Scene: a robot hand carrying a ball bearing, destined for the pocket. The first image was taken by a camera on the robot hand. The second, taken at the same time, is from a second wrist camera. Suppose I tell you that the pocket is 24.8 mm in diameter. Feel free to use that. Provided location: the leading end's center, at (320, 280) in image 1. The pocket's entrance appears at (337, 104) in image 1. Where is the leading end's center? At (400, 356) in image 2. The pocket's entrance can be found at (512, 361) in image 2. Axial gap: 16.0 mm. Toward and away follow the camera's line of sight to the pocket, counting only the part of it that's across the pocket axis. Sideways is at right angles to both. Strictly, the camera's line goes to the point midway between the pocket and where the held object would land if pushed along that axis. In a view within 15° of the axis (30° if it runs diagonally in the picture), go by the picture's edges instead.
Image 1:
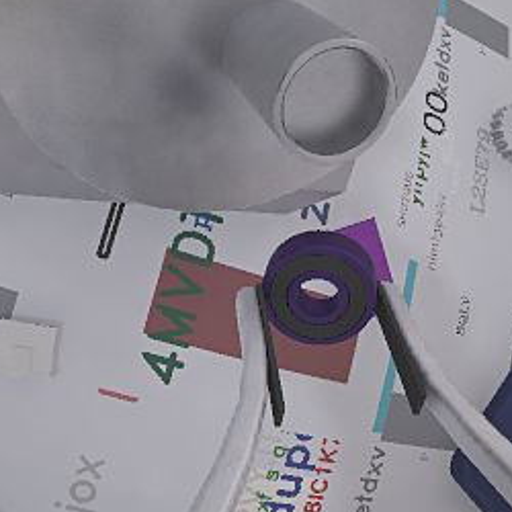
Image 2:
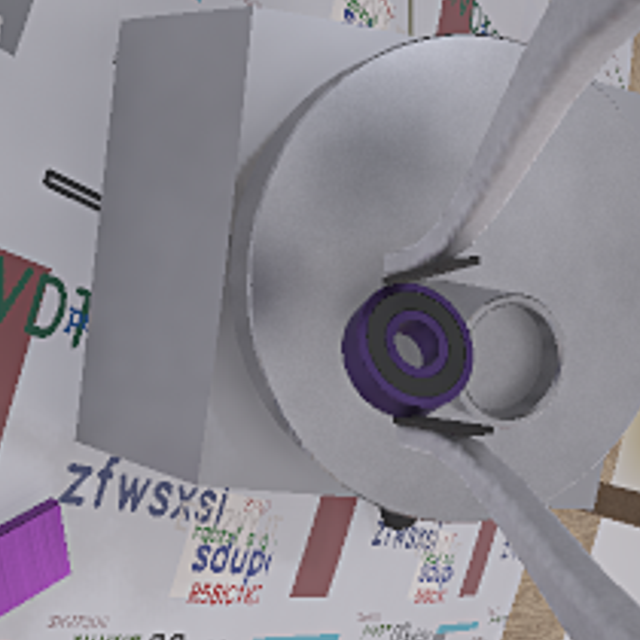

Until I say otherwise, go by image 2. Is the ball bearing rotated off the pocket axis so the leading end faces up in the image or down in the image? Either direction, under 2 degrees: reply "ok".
down

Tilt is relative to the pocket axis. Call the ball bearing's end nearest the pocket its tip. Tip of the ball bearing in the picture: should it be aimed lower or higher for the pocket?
higher

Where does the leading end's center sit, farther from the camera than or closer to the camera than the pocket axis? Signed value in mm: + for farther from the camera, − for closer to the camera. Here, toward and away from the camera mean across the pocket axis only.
-33.5

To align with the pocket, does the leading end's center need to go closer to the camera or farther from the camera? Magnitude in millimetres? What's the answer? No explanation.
33.5 mm farther

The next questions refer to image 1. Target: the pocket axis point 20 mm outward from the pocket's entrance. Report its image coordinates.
(381, 144)

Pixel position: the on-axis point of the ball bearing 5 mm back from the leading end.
(318, 292)

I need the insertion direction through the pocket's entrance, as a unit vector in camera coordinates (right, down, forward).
[-0.16, -0.44, 0.88]

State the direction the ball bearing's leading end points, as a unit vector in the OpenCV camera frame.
[0.30, -0.33, 0.89]

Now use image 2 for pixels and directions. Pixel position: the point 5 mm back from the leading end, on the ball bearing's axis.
(411, 347)

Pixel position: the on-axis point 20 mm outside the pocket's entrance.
(560, 377)

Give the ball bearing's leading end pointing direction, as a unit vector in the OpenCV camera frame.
[-0.12, 0.31, 0.94]

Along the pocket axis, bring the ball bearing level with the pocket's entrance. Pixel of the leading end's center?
(371, 344)

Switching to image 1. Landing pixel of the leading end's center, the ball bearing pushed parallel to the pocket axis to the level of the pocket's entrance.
(295, 240)
